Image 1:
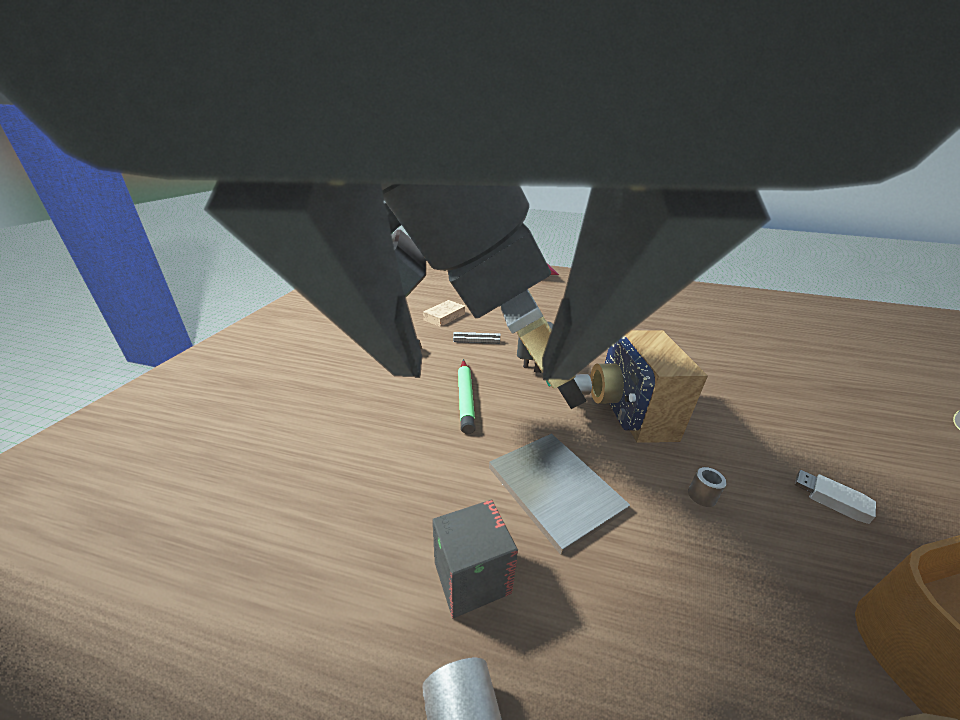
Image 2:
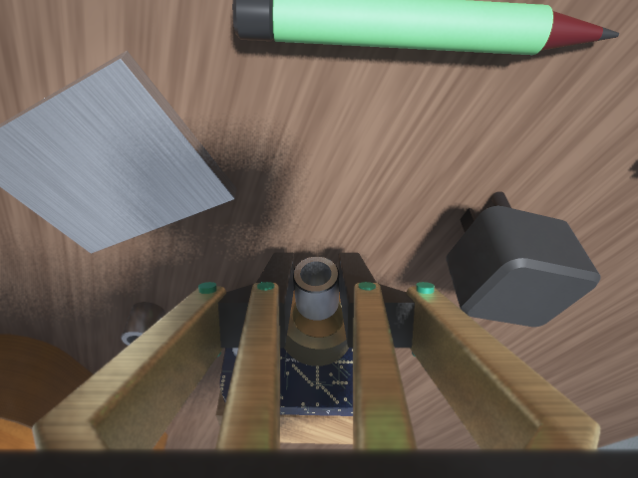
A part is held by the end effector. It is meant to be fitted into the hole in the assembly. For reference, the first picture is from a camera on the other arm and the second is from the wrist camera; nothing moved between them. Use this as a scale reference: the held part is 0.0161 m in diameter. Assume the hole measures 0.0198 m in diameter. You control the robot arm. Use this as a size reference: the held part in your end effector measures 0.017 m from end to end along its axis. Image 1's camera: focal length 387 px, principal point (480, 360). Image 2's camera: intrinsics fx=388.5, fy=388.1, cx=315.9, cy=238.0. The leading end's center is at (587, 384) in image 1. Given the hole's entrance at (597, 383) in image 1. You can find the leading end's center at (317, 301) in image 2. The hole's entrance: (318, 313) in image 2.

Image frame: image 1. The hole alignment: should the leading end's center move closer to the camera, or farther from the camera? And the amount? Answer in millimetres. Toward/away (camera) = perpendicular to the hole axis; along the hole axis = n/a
1 mm farther
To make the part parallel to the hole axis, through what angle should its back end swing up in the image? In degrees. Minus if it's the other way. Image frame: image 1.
3.4
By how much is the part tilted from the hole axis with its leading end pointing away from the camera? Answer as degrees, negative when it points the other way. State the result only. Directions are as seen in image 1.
4.0
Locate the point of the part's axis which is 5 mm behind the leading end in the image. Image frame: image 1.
(580, 384)
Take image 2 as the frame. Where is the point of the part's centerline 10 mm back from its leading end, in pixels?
(316, 285)
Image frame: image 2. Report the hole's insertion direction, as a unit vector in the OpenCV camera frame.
[-0.06, 0.68, 0.73]
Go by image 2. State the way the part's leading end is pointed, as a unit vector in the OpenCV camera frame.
[0.03, 0.69, 0.73]
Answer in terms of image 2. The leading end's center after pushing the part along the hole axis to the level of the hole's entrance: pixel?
(316, 312)
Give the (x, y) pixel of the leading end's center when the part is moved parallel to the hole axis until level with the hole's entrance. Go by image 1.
(597, 384)
